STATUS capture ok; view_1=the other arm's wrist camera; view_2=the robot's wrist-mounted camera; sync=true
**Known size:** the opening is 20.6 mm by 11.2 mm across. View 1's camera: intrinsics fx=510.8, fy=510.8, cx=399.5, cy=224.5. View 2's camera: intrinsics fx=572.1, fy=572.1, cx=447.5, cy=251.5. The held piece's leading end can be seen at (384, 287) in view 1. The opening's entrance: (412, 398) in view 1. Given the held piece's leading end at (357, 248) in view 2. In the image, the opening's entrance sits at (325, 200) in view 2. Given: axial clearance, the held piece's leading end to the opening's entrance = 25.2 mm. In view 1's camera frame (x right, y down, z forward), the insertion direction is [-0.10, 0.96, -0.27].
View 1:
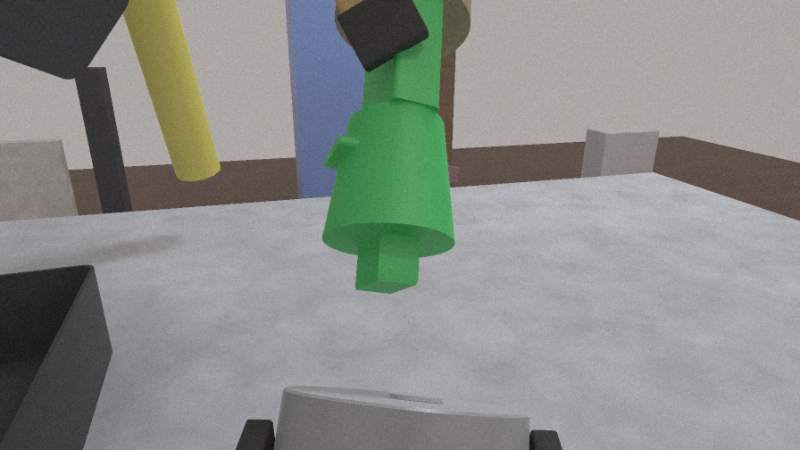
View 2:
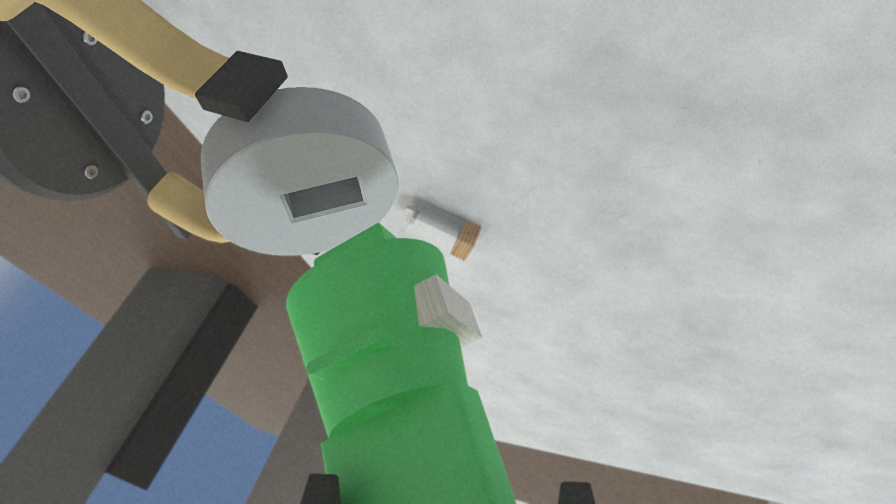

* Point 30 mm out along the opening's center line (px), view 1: (424, 267)
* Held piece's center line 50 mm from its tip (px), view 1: (396, 108)
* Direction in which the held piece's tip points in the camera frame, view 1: [-0.06, 0.96, -0.27]
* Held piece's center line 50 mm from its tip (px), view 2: (407, 447)
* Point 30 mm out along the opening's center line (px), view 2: (346, 290)
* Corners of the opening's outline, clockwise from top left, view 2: (283, 196), (358, 178), (364, 203), (294, 220)
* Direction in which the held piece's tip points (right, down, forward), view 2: [-0.29, -0.79, 0.55]
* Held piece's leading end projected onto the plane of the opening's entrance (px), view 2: (337, 173)
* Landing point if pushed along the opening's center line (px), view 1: (373, 392)

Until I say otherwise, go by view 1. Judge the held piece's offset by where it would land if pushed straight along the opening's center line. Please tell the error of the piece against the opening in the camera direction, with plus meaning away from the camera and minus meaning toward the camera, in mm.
+6.1 mm

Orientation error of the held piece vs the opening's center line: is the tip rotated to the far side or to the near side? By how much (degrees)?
0°

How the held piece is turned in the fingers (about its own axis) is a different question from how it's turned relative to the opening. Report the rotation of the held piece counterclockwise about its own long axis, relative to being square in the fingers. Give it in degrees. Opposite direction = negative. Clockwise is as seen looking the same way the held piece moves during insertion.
27

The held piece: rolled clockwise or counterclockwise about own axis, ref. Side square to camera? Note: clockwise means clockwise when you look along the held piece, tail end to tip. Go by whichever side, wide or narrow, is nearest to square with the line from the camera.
Counterclockwise

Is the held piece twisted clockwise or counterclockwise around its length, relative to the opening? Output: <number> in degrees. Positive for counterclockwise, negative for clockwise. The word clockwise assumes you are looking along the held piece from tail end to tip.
25

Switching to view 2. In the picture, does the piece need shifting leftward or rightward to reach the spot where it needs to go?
It needs shifting leftward.

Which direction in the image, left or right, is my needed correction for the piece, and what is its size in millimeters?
Left, 5.0 mm
